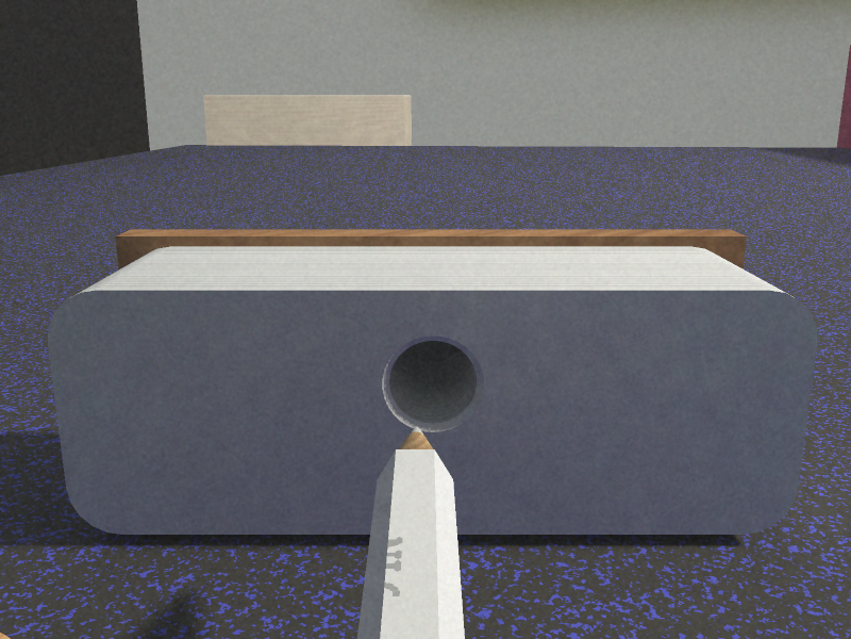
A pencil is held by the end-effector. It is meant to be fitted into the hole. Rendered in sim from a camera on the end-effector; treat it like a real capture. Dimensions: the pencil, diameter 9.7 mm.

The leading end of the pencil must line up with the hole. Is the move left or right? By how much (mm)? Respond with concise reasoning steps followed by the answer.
Leading end at (416, 430), hole at (433, 384)
Gap along the axis ≈ 12.6 mm
Pushed straight in, it lands at (417, 399)
Its miss has a component of 15.7 px left
Scale that way ≈ 6.21 px/mm
Offset = 15.7 / 6.21 = 2.5 mm
Answer: 2.5 mm right

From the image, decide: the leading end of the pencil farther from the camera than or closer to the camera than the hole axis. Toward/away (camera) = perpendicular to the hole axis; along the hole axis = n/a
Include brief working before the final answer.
Leading end at (416, 430), hole at (433, 384)
Gap along the axis ≈ 12.6 mm
Pushed straight in, it lands at (417, 399)
Its miss has a component of 14.3 px farther from the camera
Scale that way ≈ 5.85 px/mm
Offset = 14.3 / 5.85 = 2.4 mm
Answer: farther

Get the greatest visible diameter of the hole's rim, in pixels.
88

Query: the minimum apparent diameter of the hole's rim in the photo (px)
83

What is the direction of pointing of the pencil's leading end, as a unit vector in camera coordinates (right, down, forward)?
[0.00, -0.26, 0.97]

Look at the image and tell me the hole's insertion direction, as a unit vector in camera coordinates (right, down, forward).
[0.00, -0.26, 0.96]

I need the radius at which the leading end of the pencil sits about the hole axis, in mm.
3.5
